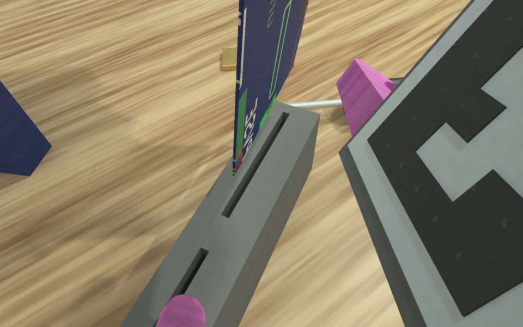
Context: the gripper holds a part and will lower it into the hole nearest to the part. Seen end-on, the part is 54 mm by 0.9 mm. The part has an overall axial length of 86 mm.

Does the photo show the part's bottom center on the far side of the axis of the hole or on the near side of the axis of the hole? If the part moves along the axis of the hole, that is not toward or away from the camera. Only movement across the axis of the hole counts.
Far side
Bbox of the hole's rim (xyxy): [220, 111, 289, 218]
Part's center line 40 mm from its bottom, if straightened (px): [263, 6]

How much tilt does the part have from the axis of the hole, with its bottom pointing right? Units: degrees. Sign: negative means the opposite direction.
-7
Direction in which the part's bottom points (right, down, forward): [-0.09, 0.47, 0.88]

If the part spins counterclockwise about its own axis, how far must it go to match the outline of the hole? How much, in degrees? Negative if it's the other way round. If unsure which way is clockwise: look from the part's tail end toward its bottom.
-2
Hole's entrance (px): [259, 158]
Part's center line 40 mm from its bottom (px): [282, 22]
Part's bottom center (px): [265, 115]

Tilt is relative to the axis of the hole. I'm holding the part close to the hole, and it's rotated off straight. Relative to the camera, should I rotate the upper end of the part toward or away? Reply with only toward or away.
away

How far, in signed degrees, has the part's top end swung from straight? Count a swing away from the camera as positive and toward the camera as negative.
-10°
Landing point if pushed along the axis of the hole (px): [266, 147]
